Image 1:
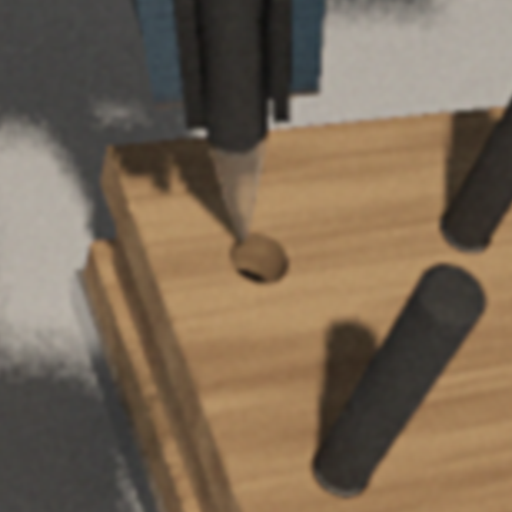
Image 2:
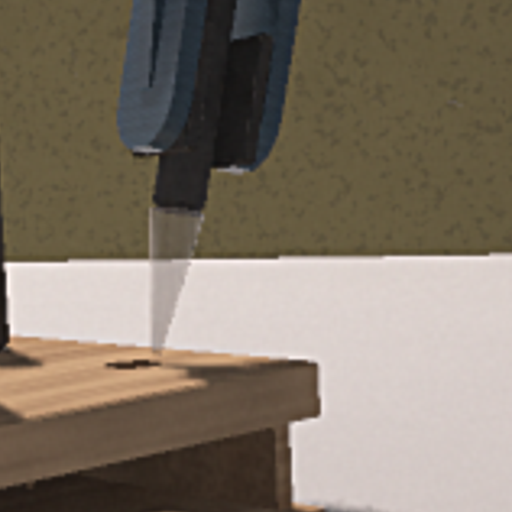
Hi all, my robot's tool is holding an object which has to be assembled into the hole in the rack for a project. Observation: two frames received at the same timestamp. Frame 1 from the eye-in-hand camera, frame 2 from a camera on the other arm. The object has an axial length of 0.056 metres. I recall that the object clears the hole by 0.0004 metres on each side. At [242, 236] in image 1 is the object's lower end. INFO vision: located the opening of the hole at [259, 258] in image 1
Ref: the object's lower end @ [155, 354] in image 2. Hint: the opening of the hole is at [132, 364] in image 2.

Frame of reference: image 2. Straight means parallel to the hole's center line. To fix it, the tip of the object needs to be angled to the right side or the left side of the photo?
It needs to be angled to the right side.
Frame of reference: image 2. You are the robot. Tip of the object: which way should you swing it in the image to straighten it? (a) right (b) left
a
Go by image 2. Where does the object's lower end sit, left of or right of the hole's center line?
right
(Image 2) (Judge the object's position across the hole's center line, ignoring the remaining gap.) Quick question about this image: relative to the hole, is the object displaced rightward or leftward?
It's displaced rightward.
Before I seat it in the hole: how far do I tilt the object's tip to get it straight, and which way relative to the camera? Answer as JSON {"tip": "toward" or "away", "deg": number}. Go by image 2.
{"tip": "away", "deg": 10.8}
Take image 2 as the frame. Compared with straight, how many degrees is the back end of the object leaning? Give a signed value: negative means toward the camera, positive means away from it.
+10.8°
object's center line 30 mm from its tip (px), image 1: [233, 62]
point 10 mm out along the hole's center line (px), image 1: [279, 206]
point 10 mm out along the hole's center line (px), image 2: [128, 291]
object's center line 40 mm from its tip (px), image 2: [200, 64]
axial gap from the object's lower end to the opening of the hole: 1.4 mm
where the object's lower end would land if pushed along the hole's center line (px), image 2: [156, 364]
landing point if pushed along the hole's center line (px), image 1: [240, 243]
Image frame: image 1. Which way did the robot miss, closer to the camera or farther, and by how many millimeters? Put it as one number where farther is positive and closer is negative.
+1.1 mm
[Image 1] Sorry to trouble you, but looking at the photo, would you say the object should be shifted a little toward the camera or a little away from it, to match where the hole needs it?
toward
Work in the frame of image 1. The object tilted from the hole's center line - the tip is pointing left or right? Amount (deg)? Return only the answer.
right, 13.1 deg
